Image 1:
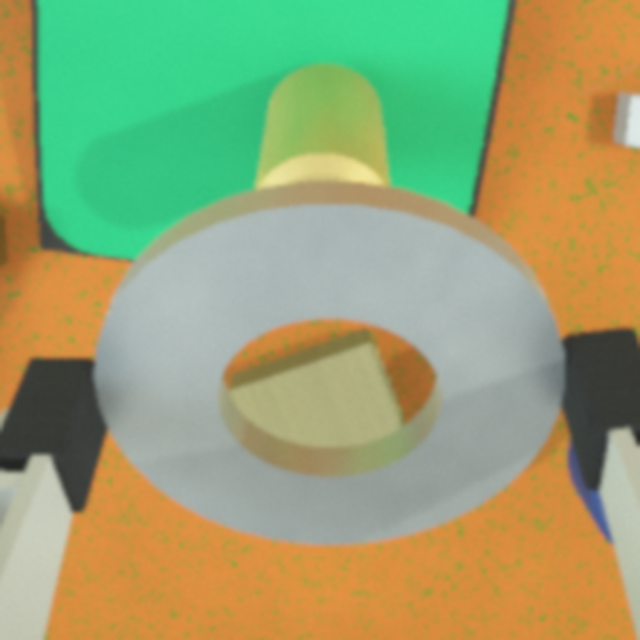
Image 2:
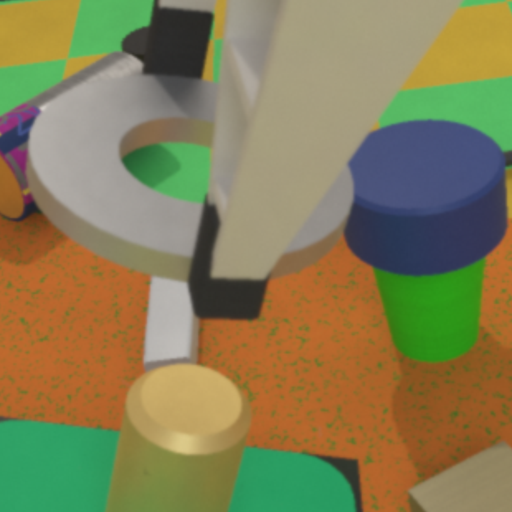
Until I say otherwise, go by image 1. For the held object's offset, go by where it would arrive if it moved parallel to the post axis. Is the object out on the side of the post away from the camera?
No
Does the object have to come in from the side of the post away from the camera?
No
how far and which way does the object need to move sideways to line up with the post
1.1 mm left
